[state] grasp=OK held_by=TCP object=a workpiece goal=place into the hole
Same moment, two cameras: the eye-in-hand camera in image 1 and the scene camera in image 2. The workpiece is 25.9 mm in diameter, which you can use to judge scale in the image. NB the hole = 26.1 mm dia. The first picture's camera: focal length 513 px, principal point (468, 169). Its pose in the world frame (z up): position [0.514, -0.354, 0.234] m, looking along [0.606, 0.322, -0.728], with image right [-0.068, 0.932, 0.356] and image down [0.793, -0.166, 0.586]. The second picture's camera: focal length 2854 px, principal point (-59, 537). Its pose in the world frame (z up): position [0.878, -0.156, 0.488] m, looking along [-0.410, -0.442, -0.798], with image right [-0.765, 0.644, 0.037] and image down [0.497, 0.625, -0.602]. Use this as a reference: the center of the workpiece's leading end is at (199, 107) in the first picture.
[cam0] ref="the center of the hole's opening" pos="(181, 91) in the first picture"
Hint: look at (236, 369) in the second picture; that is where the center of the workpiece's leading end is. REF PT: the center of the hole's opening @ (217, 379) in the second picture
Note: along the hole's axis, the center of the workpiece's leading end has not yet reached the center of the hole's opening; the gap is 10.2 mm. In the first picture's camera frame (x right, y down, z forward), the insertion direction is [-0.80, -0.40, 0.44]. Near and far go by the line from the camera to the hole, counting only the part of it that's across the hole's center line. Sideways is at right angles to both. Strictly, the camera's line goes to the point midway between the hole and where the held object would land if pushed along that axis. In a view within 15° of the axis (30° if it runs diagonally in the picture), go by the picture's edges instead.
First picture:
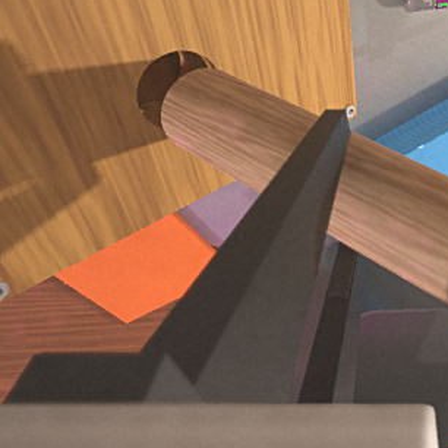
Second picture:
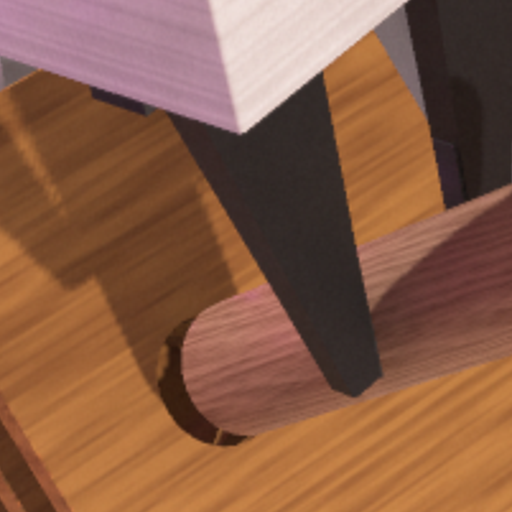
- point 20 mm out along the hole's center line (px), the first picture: (219, 114)
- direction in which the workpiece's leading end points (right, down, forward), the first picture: [-0.83, -0.37, 0.41]
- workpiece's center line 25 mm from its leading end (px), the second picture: (306, 344)
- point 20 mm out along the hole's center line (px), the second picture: (268, 356)
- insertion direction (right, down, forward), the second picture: [-0.38, 0.17, 0.91]
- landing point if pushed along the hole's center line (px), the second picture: (211, 381)
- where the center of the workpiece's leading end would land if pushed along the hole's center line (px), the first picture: (181, 96)
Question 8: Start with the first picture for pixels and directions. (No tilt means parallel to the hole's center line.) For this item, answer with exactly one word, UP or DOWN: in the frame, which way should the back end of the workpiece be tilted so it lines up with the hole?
DOWN
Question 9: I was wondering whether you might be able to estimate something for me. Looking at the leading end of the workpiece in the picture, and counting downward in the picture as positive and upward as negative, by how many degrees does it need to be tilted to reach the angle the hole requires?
-3°
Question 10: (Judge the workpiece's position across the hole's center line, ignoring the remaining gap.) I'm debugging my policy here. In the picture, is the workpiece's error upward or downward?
Downward
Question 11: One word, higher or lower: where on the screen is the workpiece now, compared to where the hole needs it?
lower
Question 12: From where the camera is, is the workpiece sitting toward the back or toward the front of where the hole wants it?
back
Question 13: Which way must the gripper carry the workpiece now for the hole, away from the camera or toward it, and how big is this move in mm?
Toward the camera, 0.9 mm.
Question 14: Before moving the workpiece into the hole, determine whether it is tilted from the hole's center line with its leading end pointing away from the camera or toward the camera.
toward
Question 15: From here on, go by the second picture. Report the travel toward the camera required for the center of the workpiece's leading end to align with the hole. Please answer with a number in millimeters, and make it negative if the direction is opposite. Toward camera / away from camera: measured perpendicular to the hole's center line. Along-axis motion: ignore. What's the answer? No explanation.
-1.5
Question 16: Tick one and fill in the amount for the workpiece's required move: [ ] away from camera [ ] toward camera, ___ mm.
Away from camera, 1.5 mm
